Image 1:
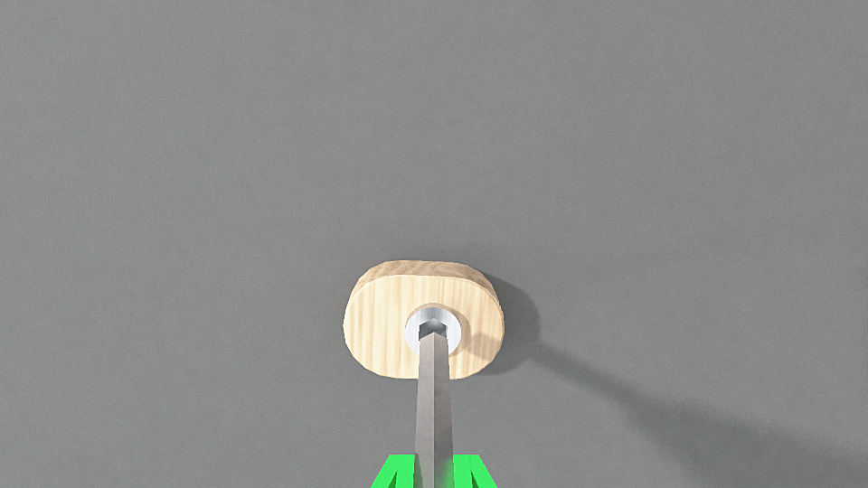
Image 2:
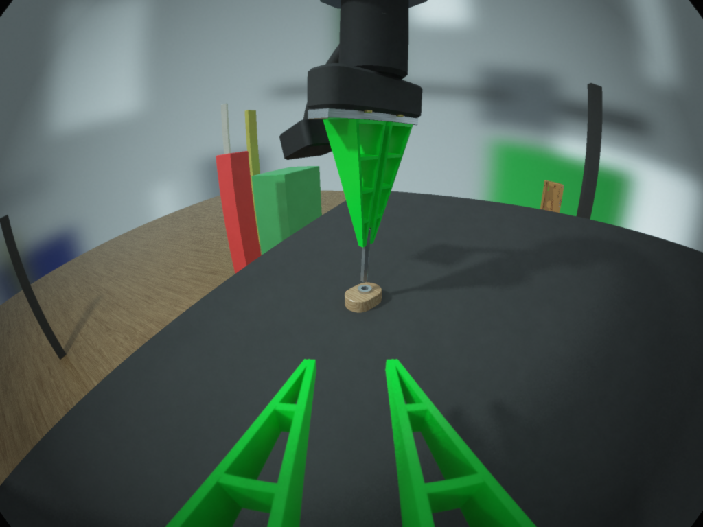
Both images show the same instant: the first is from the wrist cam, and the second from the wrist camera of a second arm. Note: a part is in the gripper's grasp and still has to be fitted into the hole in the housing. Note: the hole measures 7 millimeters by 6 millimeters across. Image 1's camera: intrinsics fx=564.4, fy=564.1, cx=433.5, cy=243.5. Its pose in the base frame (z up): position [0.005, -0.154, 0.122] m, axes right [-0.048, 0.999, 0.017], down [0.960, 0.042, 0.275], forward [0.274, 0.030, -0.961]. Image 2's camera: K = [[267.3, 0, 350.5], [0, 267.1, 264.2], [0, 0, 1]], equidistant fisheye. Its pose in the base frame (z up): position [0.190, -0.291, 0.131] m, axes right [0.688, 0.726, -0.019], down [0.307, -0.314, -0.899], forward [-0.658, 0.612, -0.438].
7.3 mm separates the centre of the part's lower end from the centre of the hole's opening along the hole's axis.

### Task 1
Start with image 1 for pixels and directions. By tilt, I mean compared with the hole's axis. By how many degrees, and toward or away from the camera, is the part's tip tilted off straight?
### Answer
4 degrees, toward the camera.

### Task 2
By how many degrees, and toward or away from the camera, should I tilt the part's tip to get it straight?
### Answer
4 degrees, away from the camera.

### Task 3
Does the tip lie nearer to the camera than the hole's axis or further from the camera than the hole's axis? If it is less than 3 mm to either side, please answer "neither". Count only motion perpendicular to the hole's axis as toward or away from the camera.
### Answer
neither

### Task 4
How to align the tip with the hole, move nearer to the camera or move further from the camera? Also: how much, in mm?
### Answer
Further, 0.9 mm

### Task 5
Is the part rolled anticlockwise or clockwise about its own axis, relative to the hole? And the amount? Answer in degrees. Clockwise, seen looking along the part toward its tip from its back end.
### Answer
Anticlockwise, 3 degrees
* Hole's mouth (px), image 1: (433, 333)
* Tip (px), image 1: (433, 345)
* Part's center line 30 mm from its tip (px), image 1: (433, 449)
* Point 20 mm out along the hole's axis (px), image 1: (434, 382)
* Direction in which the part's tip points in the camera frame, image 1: [0.00, -0.34, 0.94]
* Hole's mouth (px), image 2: (364, 288)
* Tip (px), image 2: (364, 280)
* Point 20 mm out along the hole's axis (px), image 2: (364, 267)
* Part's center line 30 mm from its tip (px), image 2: (365, 248)
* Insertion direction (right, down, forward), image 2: [0.02, 0.90, 0.44]
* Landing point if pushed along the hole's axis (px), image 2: (364, 287)
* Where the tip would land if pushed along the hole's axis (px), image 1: (433, 329)
